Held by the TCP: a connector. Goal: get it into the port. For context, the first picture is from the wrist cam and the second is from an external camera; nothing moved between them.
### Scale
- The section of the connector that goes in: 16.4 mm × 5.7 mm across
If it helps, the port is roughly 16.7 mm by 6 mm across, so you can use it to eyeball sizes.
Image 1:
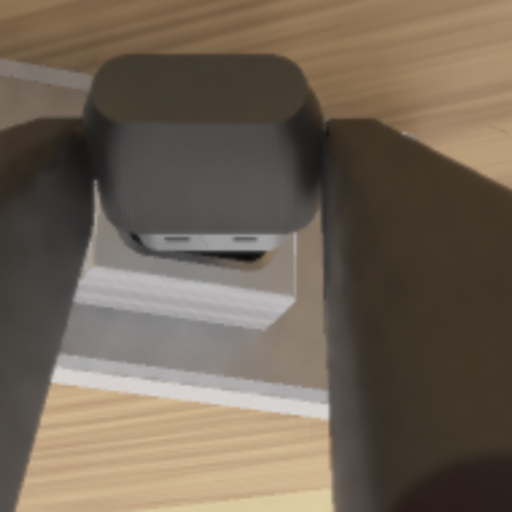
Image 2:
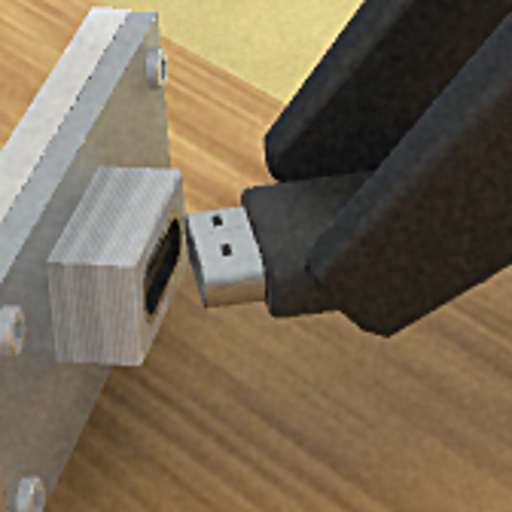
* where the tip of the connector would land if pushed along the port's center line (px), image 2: [161, 259]
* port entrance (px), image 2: [162, 265]
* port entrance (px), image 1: [197, 229]
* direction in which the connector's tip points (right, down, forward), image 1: [0.04, 0.52, 0.85]
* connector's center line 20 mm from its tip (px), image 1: [205, 146]
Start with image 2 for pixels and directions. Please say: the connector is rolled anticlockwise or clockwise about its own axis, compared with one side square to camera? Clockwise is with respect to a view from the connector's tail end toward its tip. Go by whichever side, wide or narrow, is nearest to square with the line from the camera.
anticlockwise
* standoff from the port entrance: 3.9 mm
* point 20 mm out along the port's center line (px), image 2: [332, 275]
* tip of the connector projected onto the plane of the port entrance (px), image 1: [201, 240]
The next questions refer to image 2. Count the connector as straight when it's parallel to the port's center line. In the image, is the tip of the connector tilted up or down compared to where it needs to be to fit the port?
down
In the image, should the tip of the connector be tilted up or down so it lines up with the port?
up
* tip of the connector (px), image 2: [193, 260]
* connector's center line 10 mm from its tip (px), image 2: [279, 249]
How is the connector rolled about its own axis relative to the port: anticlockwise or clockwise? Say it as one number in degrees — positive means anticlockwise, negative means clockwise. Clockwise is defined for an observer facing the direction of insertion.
0.3
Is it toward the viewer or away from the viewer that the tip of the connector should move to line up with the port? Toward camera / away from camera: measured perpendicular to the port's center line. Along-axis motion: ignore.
away
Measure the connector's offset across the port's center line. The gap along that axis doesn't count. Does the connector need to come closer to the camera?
No.
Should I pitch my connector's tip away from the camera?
Yes.
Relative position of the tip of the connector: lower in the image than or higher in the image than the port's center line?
higher
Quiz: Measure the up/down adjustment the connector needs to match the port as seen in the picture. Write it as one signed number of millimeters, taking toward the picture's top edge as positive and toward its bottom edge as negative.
-0.8 mm
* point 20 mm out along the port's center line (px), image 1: [259, 155]
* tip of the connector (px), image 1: [213, 226]
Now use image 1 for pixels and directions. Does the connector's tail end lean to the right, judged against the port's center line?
no
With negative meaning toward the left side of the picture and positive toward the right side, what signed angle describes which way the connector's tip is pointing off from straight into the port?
+21.0°
